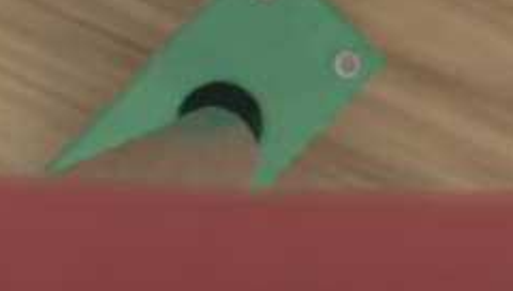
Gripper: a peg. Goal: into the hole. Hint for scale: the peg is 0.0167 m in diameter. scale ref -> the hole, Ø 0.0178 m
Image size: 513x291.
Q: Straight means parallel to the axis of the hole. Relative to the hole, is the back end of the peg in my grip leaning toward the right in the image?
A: No

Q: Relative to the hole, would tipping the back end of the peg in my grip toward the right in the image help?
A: Yes
